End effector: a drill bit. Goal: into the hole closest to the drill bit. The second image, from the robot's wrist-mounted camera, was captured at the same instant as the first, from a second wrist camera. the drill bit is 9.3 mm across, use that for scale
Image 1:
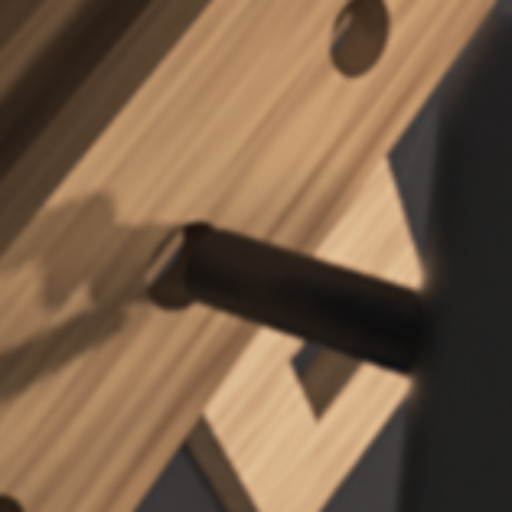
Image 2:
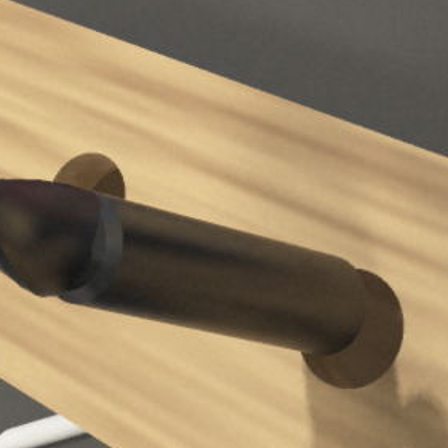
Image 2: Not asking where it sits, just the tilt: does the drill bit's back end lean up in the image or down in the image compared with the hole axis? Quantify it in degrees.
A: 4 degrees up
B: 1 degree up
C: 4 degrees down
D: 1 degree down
C
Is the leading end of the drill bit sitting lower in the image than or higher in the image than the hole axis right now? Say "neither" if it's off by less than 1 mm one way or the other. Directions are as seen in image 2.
Higher
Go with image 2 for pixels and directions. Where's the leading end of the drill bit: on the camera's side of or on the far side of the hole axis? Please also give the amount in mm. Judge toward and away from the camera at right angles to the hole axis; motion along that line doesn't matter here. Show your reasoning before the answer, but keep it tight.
Image 2: leading end at [331, 306], hole at [349, 327]
Image 1: leading end at [210, 265], hole at [186, 266]
Let g be the gap along the axis, d the offset away from image 2's camera, and s the offset downward in image 2
s ≈ -1.4 mm
In image 2 it looks 2.1 mm out along the axis: 0.52 g + 0.85 d + 0.01 s = 2.1
In image 1 it looks 2.3 mm out along the axis: 0.76 g + 0.06 d - 0.65 s = 2.3
Solving: g = 1.7 mm, d = 1.4 mm
Final answer: 1.4 mm to the far side
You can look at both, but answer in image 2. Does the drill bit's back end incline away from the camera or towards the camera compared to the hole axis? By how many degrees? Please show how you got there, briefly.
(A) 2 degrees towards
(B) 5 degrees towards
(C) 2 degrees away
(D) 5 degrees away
Leading end at [331, 306]
30 mm back along its center line: [108, 253]
If it were straight, that would be at [137, 239]
The difference has a component of 24.5 px away from the camera
At about 9.54 px/mm, that's 24.5 / 9.54 = 2.6 mm
Its back end leans asin(2.6 / 30) = 5° that way, so its leading end points towards the camera
Final answer: D
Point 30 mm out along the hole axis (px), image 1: [391, 364]
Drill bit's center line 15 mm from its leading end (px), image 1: [311, 299]
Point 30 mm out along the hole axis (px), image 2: [157, 264]
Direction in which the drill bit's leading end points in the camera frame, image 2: [0.77, 0.27, 0.59]
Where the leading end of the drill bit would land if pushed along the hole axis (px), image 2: [340, 309]
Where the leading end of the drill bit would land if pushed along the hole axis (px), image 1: [200, 260]
